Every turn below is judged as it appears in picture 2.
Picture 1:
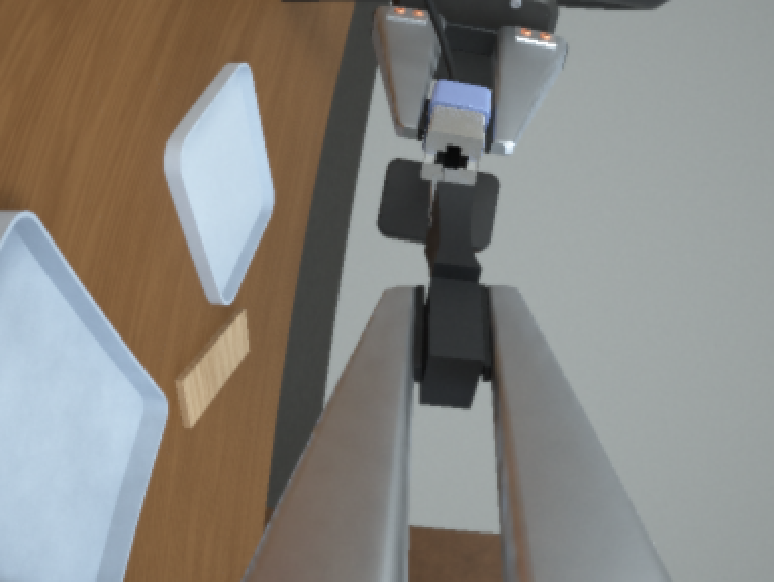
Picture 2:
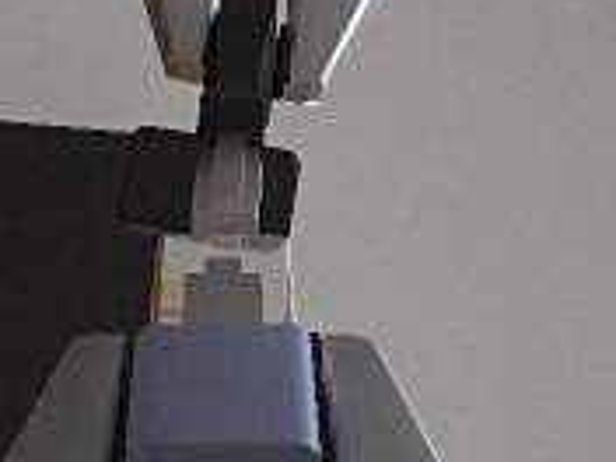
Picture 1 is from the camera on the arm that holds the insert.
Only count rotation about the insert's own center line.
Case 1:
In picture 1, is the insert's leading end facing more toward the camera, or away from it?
Away
